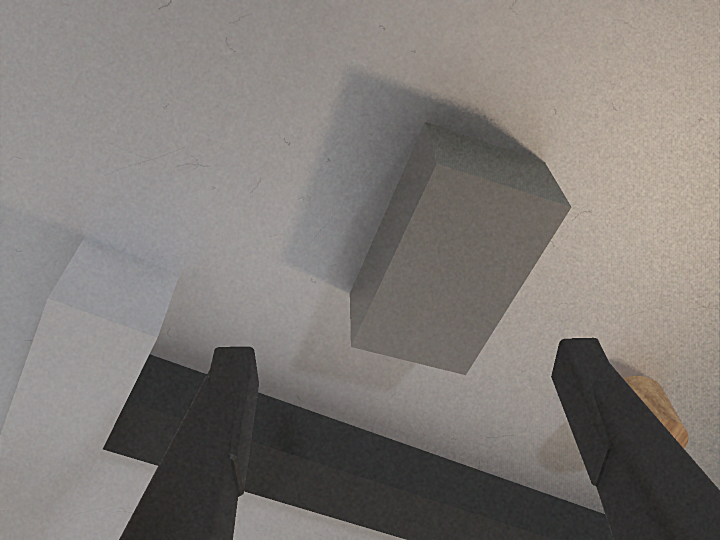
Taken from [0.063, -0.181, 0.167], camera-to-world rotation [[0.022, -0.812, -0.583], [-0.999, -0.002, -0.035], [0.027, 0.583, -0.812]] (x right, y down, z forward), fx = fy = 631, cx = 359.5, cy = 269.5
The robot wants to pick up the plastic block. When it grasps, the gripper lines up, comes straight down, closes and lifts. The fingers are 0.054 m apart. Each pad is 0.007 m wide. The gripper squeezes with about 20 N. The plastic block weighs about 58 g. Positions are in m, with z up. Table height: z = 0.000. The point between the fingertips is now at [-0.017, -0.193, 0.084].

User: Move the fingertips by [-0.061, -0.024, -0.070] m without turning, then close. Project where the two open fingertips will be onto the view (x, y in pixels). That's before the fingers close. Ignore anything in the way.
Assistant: [365, 349] and [528, 345]

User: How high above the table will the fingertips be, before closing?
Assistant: 0.014 m

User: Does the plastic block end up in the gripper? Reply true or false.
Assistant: false

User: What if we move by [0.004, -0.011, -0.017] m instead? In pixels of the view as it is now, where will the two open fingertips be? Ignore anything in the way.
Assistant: [322, 290] and [592, 284]
